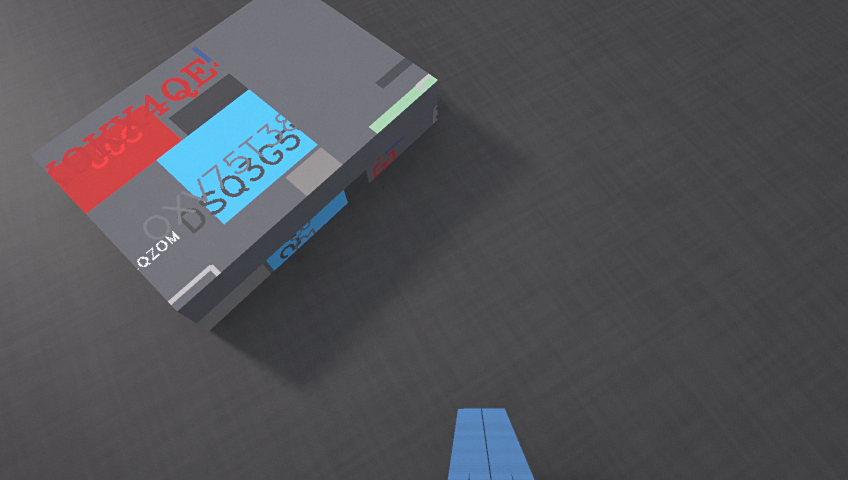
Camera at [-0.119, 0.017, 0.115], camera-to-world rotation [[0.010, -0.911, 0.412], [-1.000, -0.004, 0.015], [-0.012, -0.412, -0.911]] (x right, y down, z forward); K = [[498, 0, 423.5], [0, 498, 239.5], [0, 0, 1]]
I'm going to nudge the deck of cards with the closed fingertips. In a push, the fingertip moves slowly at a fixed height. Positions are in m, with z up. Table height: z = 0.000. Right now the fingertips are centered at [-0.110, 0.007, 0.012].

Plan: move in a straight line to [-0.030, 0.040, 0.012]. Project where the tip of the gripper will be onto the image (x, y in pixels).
[345, 93]

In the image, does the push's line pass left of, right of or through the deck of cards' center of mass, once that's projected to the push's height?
Right of it

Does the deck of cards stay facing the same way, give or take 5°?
No.
